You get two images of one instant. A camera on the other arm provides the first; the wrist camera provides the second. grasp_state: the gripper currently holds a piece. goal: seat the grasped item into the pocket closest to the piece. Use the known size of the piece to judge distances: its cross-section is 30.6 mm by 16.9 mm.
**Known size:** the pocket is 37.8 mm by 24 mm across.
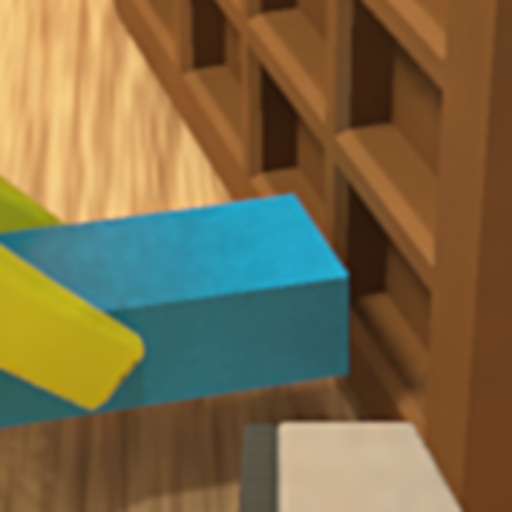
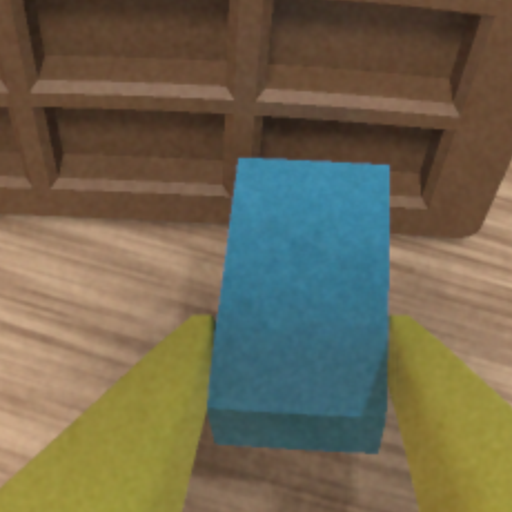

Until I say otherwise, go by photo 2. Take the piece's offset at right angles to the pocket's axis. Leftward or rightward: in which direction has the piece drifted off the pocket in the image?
Leftward

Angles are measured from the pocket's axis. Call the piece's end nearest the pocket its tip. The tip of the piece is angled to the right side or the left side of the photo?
It is angled to the right side.

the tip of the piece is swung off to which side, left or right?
right

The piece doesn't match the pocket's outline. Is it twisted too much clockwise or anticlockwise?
anticlockwise

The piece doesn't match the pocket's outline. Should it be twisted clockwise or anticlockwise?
clockwise

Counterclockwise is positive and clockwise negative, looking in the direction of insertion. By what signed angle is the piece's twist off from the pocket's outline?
+5°

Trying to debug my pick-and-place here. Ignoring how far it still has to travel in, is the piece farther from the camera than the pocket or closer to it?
Closer

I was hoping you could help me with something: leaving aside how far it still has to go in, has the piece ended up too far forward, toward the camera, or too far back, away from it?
forward
